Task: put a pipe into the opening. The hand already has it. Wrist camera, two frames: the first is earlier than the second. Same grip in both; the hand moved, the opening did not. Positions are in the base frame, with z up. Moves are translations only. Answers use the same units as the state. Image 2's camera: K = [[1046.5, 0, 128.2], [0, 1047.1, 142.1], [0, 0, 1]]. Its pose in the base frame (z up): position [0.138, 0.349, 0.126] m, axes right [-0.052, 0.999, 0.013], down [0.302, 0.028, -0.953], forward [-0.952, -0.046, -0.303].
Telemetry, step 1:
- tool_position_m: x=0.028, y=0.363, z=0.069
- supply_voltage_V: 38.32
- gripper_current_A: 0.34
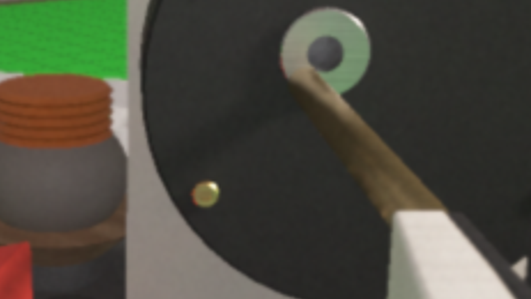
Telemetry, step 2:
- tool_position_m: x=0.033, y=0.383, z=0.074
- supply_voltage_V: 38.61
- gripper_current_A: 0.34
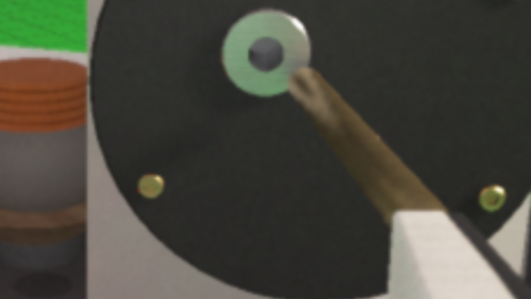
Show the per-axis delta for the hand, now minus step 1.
x=0.005, y=0.020, z=0.005

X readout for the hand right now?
0.033 m

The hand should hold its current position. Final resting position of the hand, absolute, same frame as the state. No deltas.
x=0.033, y=0.383, z=0.074
